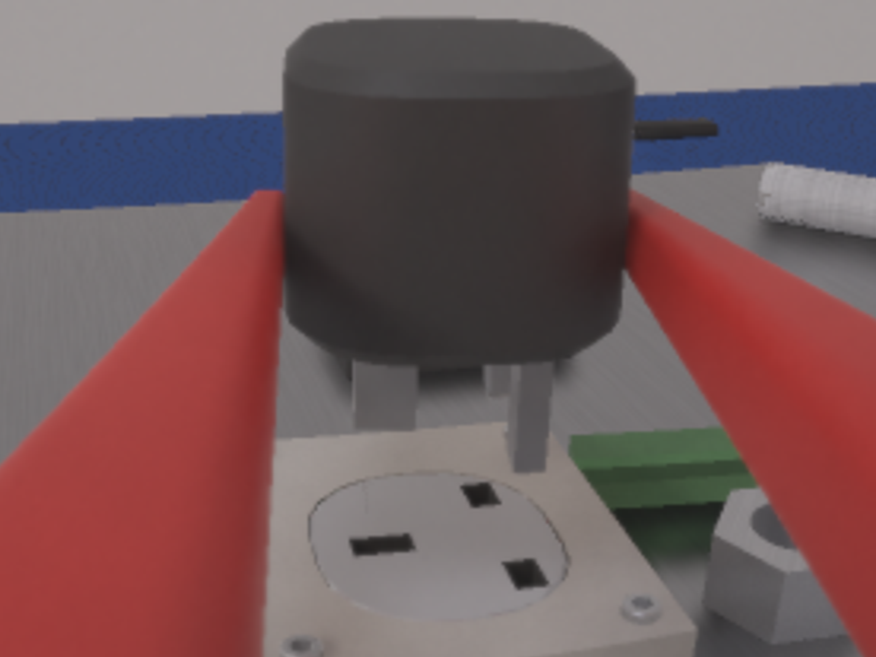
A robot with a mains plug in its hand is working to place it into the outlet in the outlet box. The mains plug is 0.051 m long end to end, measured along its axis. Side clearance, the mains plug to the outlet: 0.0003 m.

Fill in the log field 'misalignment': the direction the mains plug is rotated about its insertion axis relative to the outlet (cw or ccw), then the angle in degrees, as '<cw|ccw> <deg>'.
cw 9
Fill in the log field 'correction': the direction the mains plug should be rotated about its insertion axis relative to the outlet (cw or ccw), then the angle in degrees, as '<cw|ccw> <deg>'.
ccw 9
